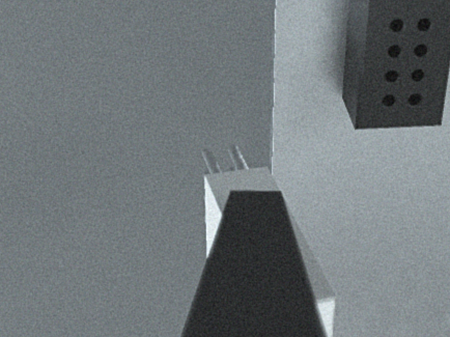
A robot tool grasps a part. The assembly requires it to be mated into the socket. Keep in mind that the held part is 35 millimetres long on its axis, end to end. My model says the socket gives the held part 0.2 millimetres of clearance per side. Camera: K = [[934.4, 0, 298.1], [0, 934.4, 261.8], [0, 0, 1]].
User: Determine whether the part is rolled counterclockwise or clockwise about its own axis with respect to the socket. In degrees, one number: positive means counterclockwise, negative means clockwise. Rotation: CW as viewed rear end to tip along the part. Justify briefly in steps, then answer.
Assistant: Across its tip, its midline runs from (203, 186) to (237, 181)
Matched to the socket, that would run from (203, 186) to (237, 181)
So it's rolled about 0°
Answer: 0
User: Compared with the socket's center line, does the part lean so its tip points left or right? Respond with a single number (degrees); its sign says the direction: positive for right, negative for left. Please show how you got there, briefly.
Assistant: Tip at (220, 183)
10 mm back along its center line: (238, 225)
If it were straight, that would be at (227, 226)
The difference has a component of 10.9 px right
At about 7.81 px/mm, that's 10.9 / 7.81 = 1.4 mm
Its rear end leans asin(1.4 / 10) = 8° that way, so its tip points left
Answer: -8
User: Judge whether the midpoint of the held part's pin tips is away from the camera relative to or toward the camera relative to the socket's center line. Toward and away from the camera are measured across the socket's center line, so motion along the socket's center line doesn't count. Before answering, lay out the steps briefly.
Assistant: Tip at (220, 183), socket at (406, 64)
Gap along the axis ≈ 0.5 mm
Pushed straight in, it lands at (220, 181)
Its miss has a component of 51.4 px away from the camera
Scale that way ≈ 6.53 px/mm
Offset = 51.4 / 6.53 = 7.9 mm
Answer: away
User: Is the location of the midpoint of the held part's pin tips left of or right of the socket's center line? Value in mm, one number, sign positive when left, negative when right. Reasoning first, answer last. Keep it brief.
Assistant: Tip at (220, 183), socket at (406, 64)
Gap along the axis ≈ 0.5 mm
Pushed straight in, it lands at (220, 181)
Its miss has a component of 213.4 px left
Scale that way ≈ 7.55 px/mm
Offset = 213.4 / 7.55 = 28.3 mm
Answer: 28.3
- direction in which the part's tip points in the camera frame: [-0.30, -0.60, 0.75]
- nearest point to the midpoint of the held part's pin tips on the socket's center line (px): (407, 66)
